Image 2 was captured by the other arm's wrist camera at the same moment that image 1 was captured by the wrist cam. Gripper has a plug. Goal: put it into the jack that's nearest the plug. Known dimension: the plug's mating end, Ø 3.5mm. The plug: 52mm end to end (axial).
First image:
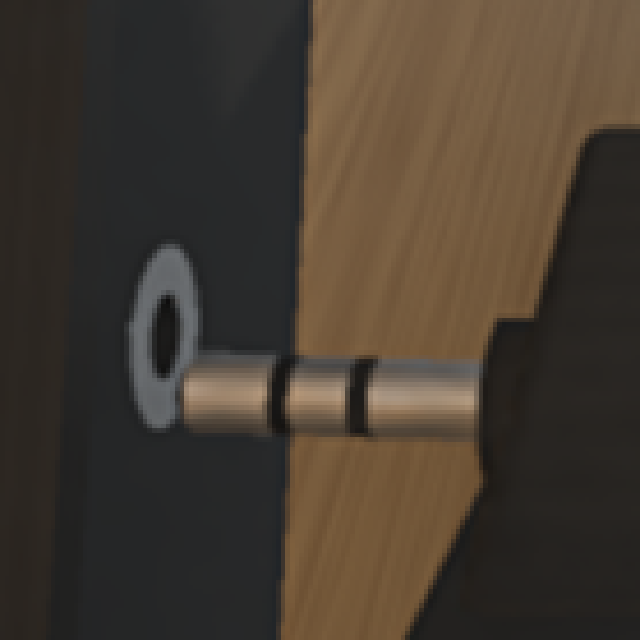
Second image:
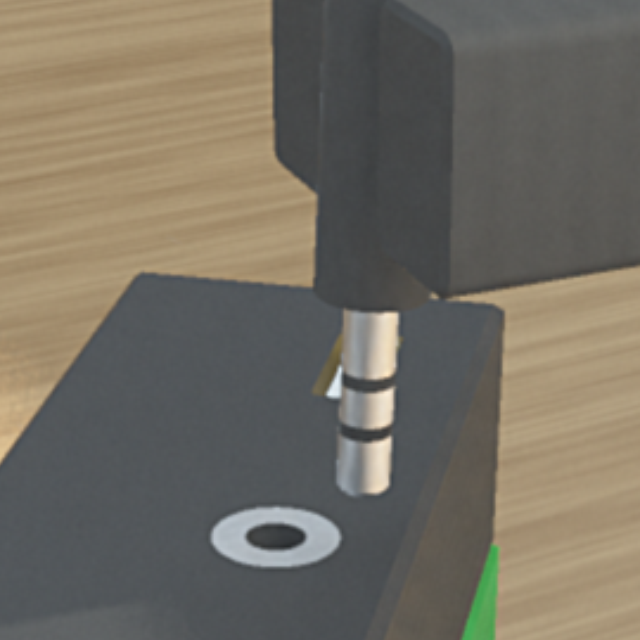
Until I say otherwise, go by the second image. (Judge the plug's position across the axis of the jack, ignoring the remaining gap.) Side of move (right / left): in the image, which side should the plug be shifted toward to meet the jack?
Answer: Left

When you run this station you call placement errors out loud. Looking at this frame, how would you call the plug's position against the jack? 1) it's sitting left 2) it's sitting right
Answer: 2

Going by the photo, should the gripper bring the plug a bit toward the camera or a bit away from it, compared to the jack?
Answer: A bit toward the camera, 1.3 mm.

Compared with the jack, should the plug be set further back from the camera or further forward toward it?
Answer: Further forward
